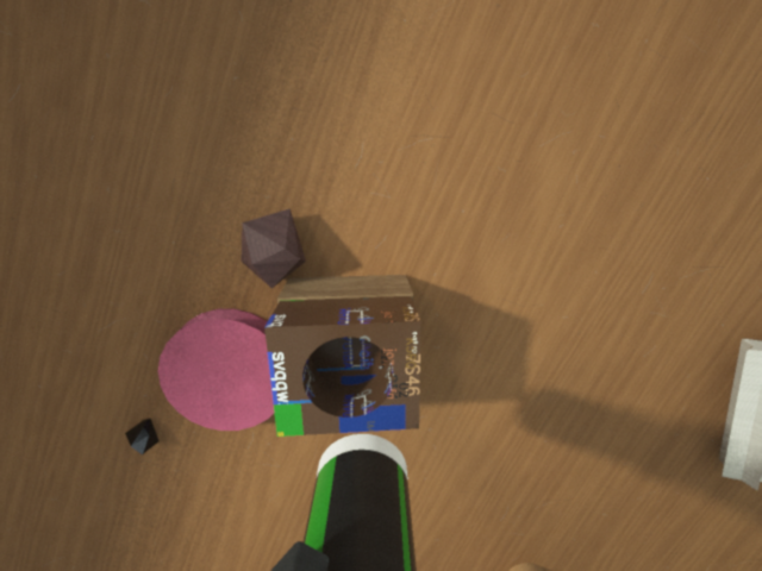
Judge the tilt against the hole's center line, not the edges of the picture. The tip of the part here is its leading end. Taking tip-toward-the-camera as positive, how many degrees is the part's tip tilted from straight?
-1.8 degrees

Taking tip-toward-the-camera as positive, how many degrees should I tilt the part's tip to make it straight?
1.8 degrees

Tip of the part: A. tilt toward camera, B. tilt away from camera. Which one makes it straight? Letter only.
A

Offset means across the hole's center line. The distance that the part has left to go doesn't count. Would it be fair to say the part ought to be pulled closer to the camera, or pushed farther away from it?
pulled

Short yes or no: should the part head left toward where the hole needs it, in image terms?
Yes

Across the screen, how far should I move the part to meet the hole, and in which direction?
6.2 mm to the left

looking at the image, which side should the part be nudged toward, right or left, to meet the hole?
left

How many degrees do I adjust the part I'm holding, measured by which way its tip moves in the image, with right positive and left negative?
-2.7°

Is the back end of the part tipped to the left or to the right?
left
